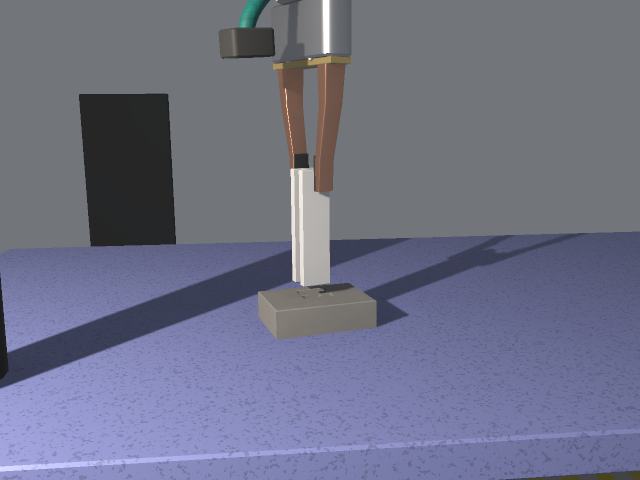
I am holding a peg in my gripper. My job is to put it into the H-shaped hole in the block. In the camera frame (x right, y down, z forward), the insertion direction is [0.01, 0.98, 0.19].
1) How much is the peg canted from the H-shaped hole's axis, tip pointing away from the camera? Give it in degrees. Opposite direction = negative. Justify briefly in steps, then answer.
If it were straight, the peg would be seen about 75° from end-on
It's seen about 75° from end-on
Its upper end leans 75 - 75 = 0°
=> 0
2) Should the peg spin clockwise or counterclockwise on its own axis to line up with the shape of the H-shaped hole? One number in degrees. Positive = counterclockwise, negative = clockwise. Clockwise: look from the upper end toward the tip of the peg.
-7
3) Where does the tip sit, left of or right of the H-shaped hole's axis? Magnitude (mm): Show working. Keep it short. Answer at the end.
Tip at (311, 282), H-shaped hole at (314, 292)
Gap along the axis ≈ 11.2 mm
Pushed straight in, it lands at (311, 293)
Its miss has a component of 3.0 px left
Scale that way ≈ 1.02 px/mm
Offset = 3.0 / 1.02 = 2.9 mm
=> Left, 2.9 mm
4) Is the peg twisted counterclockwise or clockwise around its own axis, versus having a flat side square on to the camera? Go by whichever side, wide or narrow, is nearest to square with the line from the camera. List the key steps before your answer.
Across its tip, its midline runs from (298, 284) to (322, 280)
Square to the camera, that would run from (297, 282) to (324, 282)
So it's rolled about 25° counterclockwise
=> Counterclockwise
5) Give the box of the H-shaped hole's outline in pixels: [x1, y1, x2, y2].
[296, 288, 332, 297]
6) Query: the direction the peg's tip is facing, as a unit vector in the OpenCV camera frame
[0.01, 0.98, 0.19]
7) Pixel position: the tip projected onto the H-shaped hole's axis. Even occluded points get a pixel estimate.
(314, 281)
